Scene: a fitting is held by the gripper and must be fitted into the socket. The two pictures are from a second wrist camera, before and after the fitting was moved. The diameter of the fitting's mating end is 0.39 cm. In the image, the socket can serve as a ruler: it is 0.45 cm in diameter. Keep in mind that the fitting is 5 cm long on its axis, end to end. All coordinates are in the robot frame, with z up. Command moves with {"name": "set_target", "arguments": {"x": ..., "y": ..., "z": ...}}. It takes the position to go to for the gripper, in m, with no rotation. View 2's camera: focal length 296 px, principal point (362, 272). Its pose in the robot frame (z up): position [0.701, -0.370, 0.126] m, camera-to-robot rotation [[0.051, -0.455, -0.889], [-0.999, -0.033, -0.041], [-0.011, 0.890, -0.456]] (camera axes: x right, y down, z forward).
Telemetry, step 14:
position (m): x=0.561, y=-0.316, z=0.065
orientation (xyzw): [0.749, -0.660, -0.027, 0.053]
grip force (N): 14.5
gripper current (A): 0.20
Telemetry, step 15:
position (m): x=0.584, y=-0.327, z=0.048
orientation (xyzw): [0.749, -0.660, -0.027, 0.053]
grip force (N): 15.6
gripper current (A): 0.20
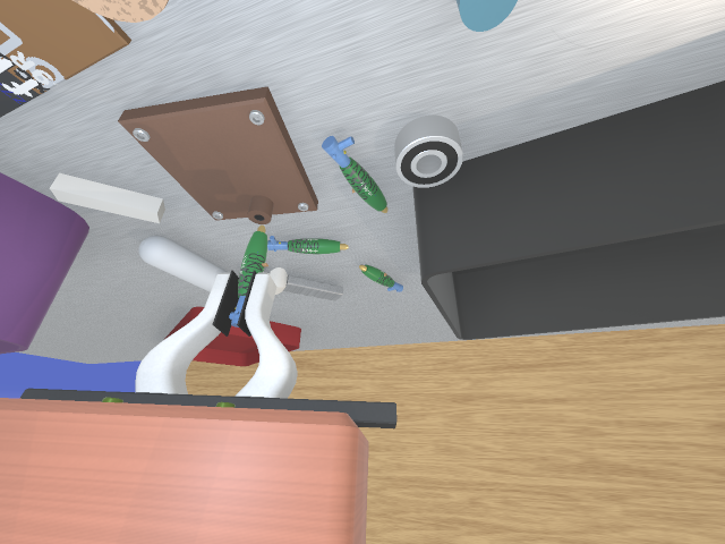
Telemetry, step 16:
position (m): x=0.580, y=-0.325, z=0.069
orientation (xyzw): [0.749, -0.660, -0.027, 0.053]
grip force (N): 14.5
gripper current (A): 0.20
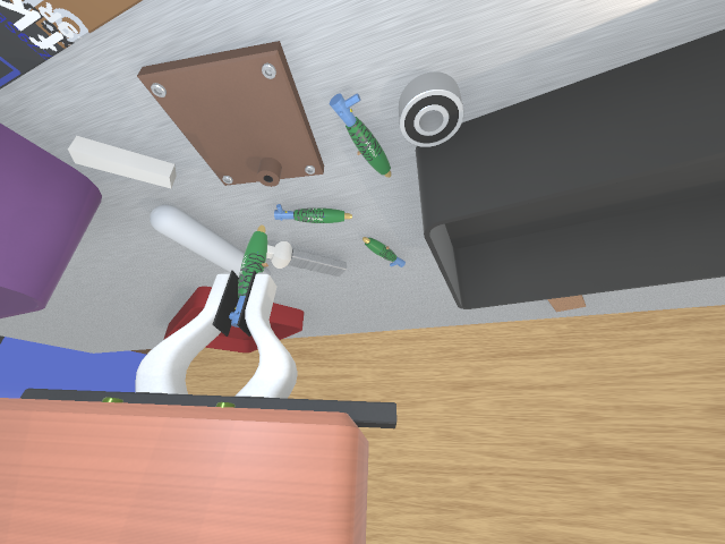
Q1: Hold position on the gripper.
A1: {"name": "set_target", "arguments": {"x": 0.580, "y": -0.325, "z": 0.069}}
